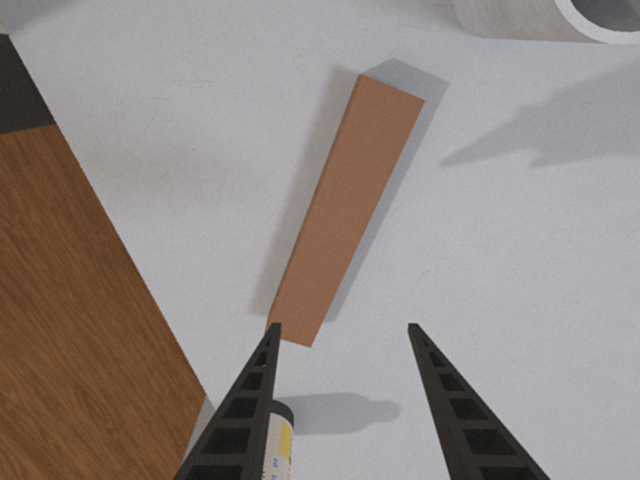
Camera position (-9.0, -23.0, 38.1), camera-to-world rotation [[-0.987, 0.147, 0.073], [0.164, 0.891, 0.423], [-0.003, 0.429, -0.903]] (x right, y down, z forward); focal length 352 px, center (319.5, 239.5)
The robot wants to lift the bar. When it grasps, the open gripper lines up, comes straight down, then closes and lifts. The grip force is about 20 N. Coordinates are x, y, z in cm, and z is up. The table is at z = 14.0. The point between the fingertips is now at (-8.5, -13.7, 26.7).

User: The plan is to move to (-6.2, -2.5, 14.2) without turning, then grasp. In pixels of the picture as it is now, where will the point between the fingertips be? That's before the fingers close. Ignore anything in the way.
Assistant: (327, 337)

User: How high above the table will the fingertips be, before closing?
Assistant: 0.2 cm

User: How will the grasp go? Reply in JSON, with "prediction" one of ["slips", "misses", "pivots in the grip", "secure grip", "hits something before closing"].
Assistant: {"prediction": "misses"}

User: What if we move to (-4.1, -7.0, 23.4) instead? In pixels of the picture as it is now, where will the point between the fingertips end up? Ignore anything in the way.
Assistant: (282, 389)

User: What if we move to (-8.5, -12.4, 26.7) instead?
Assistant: (350, 352)

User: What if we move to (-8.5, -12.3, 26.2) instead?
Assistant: (348, 345)

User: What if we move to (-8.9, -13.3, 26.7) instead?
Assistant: (357, 333)
